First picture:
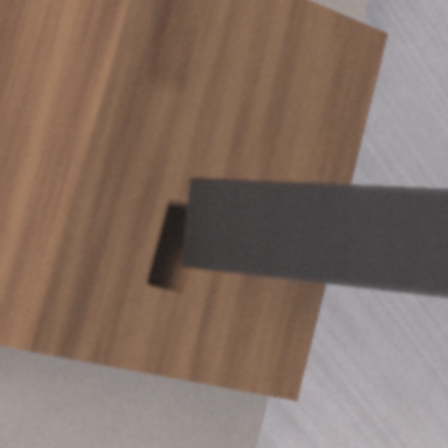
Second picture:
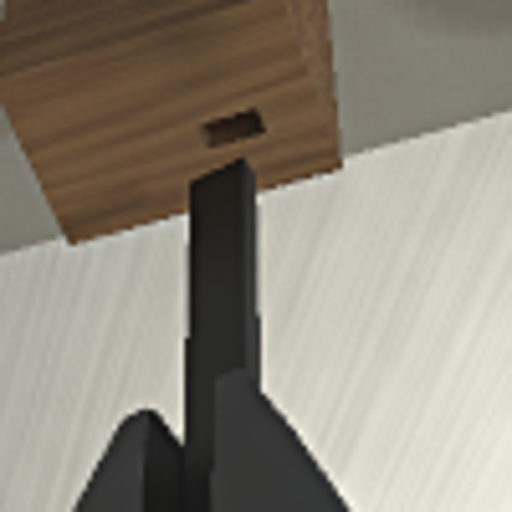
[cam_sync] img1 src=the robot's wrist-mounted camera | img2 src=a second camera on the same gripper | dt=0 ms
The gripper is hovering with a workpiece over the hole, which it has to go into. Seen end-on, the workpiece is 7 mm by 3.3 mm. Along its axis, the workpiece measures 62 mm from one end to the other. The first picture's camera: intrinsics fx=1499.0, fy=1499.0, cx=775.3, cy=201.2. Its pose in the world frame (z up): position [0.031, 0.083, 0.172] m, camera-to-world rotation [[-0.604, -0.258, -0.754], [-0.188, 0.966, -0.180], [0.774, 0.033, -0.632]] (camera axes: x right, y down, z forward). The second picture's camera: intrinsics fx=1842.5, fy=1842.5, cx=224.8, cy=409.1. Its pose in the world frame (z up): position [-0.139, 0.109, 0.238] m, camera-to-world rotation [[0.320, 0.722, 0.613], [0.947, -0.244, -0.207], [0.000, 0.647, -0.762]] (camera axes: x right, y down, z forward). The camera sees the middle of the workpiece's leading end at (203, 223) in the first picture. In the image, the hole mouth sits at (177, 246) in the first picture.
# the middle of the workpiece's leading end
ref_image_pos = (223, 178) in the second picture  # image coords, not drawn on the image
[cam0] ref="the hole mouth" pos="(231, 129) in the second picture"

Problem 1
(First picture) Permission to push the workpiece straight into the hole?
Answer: Not yet. Roll the workpiece 10.1° clockwise, as seen from its rear end. Shift the workpiece 2.0 mm down in the image and 1.7 mm away from the camera. Then push it straight in.
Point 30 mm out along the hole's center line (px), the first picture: (402, 268)
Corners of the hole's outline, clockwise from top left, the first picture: (169, 197), (207, 208), (185, 294), (145, 285)
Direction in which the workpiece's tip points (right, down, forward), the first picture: [-0.77, -0.03, 0.63]
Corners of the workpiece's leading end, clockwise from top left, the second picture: (188, 180), (243, 155), (257, 176), (203, 202)
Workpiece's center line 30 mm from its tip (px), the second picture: (222, 343)
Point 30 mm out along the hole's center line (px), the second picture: (232, 285)
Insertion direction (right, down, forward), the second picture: [0.00, -0.65, 0.76]
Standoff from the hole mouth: 6.6 mm
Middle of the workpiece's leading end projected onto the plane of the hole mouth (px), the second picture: (223, 147)
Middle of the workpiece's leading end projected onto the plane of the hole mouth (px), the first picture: (160, 220)
